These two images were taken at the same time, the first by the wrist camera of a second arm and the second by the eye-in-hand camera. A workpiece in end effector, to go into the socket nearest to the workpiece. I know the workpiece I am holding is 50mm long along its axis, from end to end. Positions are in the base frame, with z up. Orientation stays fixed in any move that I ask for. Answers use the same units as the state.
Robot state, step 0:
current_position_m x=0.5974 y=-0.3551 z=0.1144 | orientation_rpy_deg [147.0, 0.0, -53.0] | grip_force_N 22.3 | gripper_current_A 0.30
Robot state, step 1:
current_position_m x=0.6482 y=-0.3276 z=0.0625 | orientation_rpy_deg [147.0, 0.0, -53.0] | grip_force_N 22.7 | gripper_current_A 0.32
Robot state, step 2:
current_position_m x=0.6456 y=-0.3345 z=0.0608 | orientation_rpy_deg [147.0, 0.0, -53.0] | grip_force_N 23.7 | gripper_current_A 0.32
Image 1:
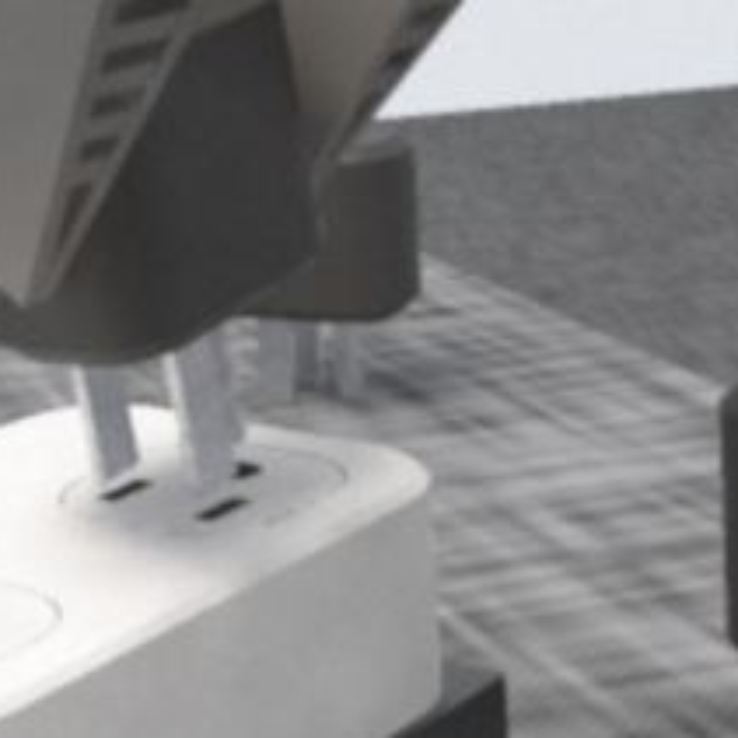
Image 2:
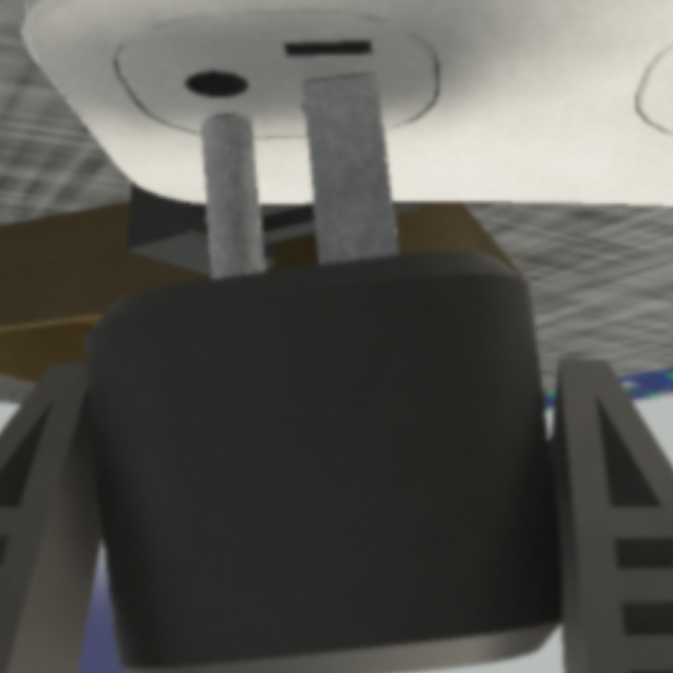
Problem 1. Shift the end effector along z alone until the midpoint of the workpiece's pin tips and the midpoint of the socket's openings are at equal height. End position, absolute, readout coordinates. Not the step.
x=0.6456 y=-0.3345 z=0.0577
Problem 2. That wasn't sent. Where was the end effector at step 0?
x=0.5974 y=-0.3551 z=0.1144
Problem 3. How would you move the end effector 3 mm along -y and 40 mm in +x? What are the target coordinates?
x=0.6856 y=-0.3375 z=0.0608
